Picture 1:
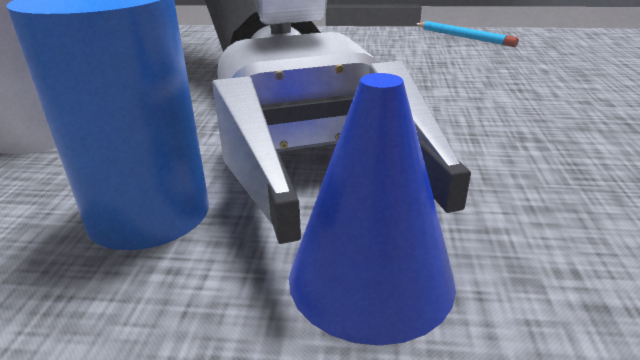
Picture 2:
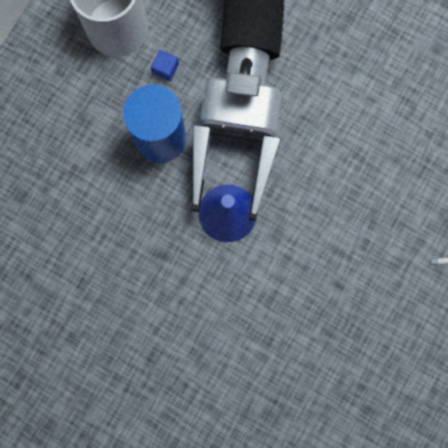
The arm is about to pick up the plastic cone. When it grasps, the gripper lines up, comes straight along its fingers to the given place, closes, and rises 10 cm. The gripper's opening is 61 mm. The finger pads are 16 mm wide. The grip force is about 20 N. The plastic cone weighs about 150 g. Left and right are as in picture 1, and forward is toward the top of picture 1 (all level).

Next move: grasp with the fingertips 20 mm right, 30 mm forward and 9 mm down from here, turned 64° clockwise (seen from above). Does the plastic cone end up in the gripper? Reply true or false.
false
